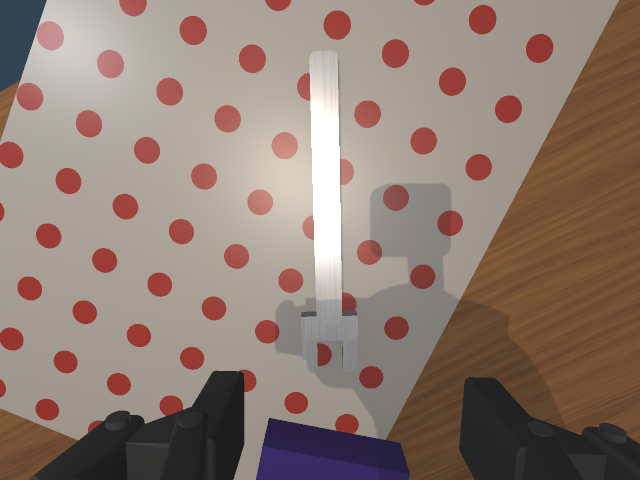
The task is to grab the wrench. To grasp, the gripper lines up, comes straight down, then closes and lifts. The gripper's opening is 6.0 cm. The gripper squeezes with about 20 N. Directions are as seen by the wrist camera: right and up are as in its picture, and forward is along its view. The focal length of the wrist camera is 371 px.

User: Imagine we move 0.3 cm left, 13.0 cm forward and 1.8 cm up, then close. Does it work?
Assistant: No.
